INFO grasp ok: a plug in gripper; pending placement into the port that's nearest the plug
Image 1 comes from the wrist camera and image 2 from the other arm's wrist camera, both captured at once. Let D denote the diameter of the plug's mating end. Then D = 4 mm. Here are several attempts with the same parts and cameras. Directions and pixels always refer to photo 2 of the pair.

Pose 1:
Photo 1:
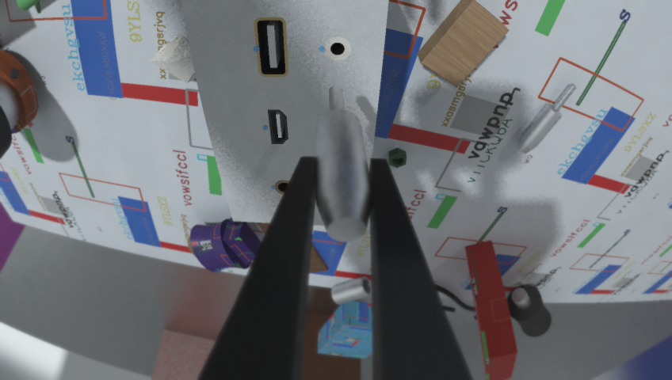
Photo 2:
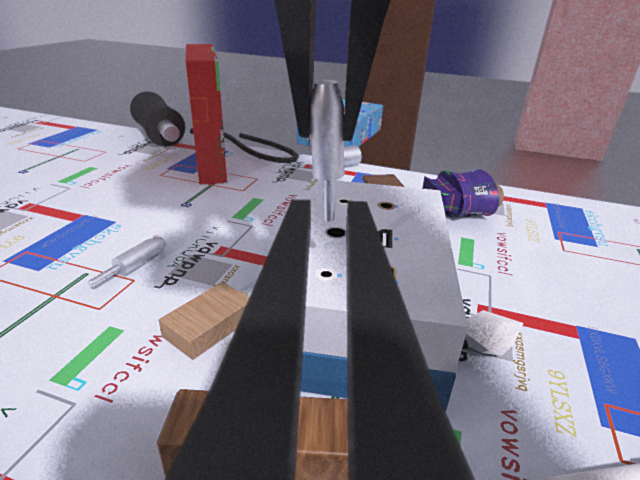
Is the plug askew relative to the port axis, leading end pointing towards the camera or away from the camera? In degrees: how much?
0 deg
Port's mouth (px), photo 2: [326, 274]
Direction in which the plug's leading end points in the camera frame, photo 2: [0.03, 0.86, 0.51]

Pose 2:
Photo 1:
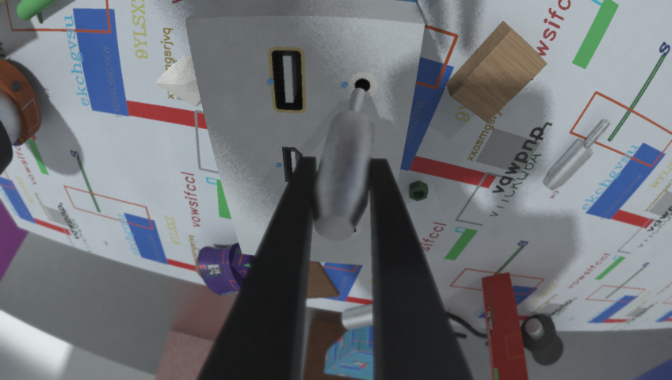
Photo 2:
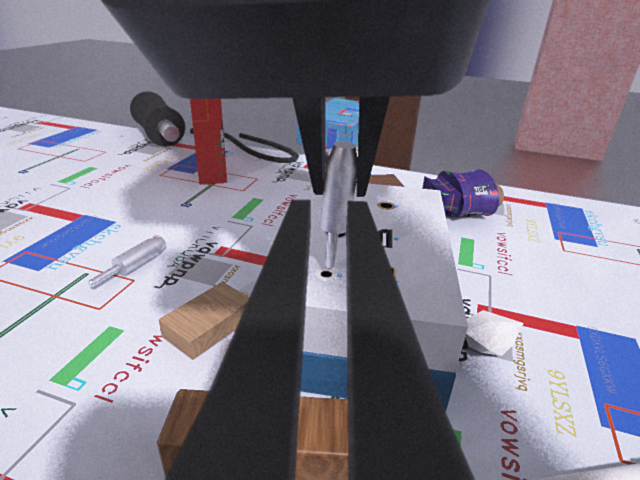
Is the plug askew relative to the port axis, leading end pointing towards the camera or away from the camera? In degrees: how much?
Away, 1 deg
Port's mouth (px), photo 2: [326, 274]
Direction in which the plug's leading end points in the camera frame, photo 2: [-0.10, 0.85, 0.52]

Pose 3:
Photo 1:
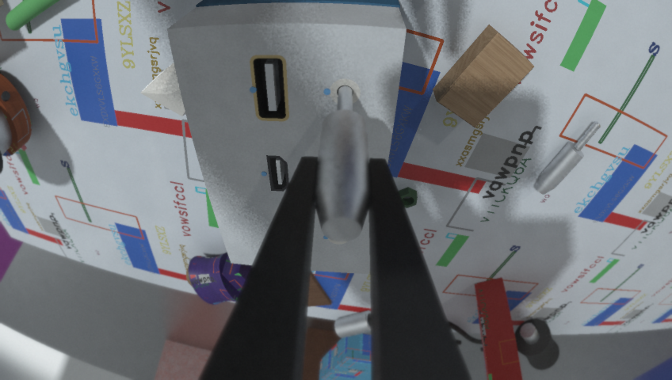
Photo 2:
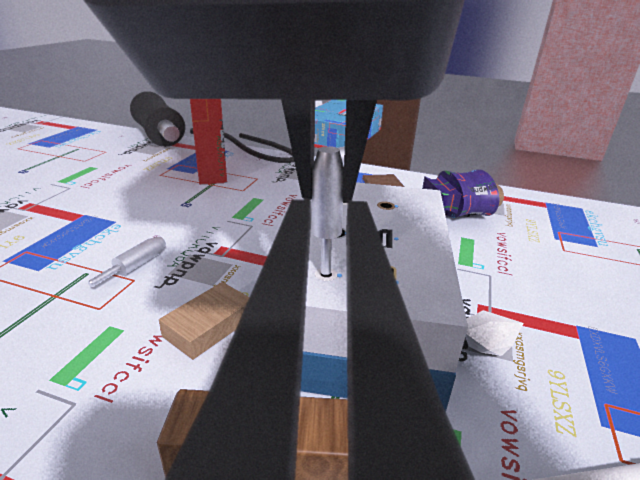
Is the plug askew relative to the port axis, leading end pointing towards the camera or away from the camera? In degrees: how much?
Towards, 2 deg
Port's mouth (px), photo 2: [326, 274]
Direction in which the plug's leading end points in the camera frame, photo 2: [-0.01, 0.87, 0.49]

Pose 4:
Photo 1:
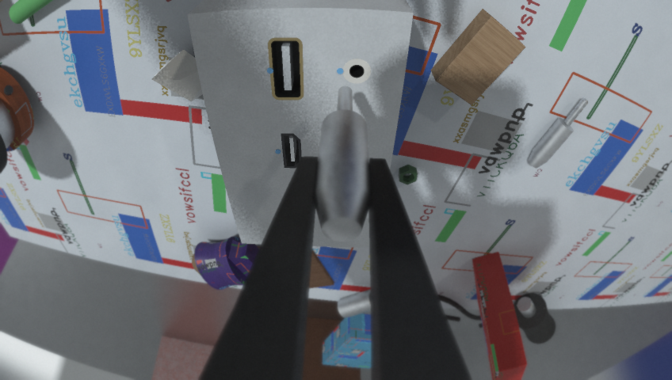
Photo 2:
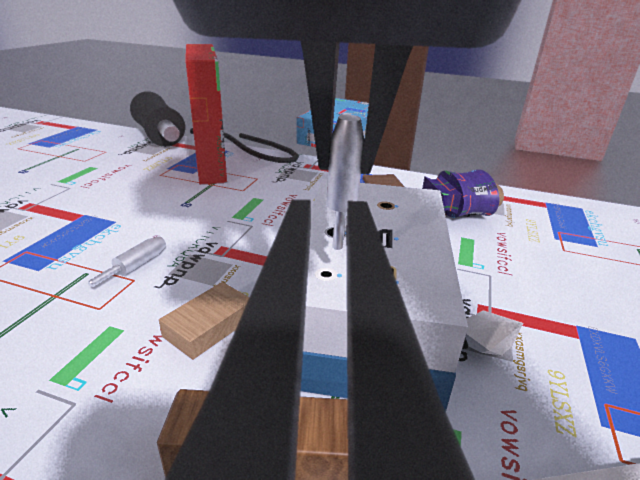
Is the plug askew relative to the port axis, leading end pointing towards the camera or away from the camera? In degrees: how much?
0 deg
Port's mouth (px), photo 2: [326, 274]
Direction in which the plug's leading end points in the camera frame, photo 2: [-0.06, 0.85, 0.52]

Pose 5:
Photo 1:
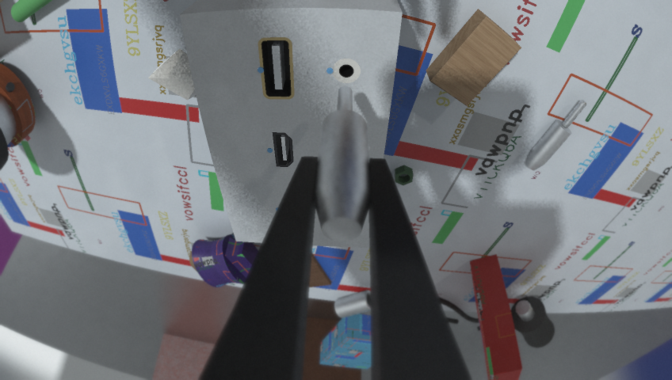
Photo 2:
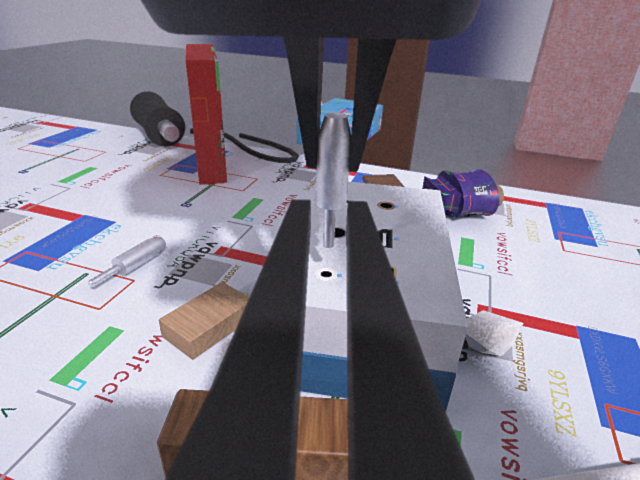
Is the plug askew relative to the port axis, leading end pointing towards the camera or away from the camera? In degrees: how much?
0 deg
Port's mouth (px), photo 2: [326, 274]
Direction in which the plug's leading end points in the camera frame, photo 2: [-0.04, 0.86, 0.51]

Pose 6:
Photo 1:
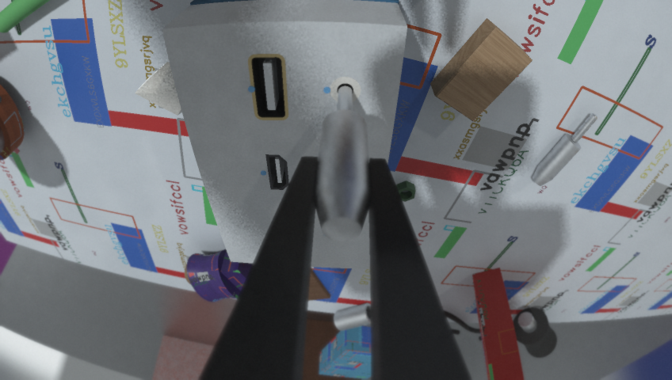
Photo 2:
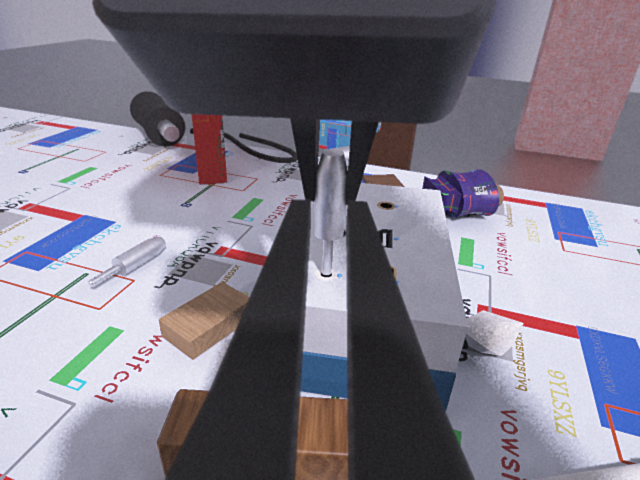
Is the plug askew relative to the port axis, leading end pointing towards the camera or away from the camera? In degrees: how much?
0 deg
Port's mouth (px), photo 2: [326, 274]
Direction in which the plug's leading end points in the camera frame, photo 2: [-0.04, 0.86, 0.51]
